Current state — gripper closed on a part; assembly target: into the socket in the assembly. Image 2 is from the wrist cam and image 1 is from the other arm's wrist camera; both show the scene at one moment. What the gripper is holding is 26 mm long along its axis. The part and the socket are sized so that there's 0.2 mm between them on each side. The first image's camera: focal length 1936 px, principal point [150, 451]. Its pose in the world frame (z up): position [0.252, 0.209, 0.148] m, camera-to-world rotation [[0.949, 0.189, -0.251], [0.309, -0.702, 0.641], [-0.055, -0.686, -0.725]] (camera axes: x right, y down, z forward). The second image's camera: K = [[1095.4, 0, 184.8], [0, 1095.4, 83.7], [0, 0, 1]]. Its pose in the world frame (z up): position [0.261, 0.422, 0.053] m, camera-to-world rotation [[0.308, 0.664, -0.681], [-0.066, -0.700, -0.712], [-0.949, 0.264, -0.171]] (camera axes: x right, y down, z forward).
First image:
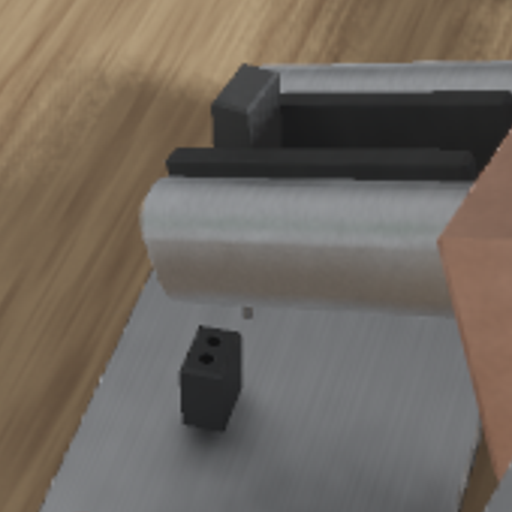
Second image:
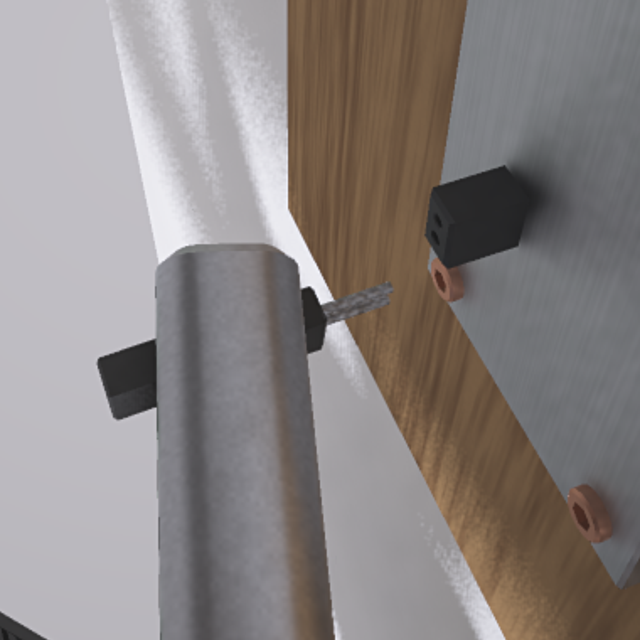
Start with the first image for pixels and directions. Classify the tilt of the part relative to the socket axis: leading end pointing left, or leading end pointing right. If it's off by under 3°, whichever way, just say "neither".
neither
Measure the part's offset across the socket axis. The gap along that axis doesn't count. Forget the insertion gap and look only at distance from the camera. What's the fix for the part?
Move it away from the camera.
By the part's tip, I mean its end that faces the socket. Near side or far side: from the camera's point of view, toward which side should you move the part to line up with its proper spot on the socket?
Far side
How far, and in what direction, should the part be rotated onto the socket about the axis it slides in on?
10.5 degrees counterclockwise
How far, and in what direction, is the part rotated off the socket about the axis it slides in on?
10.5 degrees clockwise
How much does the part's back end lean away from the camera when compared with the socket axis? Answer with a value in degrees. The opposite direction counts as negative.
-1.9
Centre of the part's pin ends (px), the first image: [253, 306]
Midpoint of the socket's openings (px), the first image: [210, 349]
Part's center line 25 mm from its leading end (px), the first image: [245, 95]
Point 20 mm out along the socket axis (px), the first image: [203, 188]
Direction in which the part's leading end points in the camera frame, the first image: [0.07, 0.66, 0.75]
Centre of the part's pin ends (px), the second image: [389, 292]
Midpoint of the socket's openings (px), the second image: [436, 229]
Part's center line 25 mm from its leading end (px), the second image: [117, 386]
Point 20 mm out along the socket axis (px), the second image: [230, 294]
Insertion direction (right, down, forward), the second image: [0.95, -0.26, 0.17]
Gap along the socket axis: 7 mm
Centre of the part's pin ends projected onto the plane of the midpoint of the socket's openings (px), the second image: [459, 269]
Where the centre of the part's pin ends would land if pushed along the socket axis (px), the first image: [254, 358]
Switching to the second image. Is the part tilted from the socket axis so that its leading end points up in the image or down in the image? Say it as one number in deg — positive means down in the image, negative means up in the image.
-1.1
